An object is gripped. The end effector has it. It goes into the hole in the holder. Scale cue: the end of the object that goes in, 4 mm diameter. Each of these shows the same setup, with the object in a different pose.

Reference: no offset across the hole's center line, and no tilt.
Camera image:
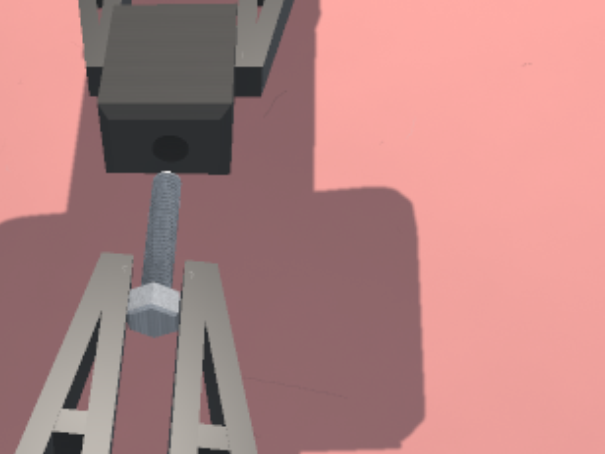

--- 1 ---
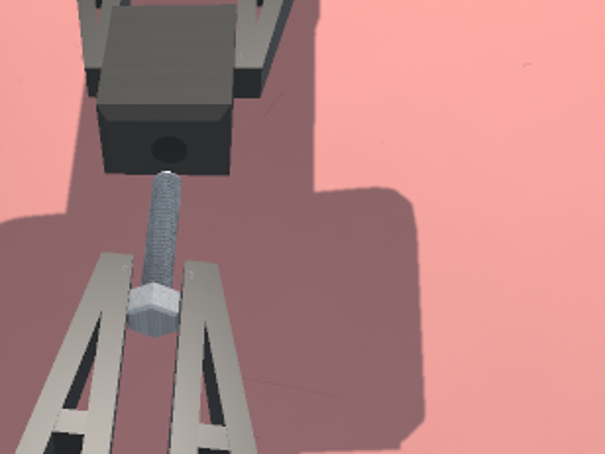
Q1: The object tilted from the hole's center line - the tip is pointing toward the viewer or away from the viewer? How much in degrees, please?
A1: 0°
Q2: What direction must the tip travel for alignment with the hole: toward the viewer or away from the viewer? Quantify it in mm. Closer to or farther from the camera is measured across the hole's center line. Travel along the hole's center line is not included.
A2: 0 mm
